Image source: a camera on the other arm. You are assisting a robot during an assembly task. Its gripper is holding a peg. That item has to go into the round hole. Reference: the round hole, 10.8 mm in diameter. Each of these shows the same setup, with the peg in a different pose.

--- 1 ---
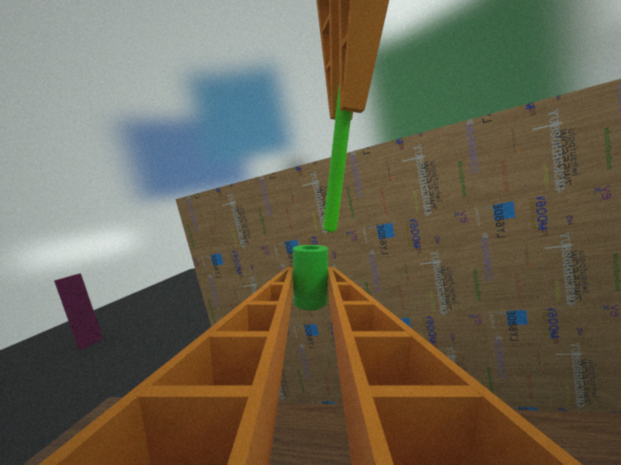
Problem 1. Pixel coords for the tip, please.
(329, 230)
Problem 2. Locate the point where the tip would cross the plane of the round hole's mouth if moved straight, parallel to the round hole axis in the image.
(329, 246)
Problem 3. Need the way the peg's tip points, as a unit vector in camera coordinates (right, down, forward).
[-0.10, 0.96, 0.26]

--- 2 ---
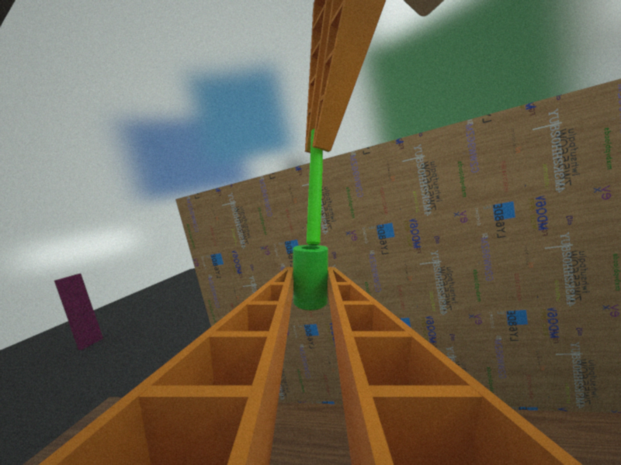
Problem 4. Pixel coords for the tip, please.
(313, 244)
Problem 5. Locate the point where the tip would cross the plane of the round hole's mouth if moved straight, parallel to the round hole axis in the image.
(313, 246)
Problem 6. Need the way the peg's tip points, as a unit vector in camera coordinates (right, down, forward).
[-0.04, 0.97, -0.23]
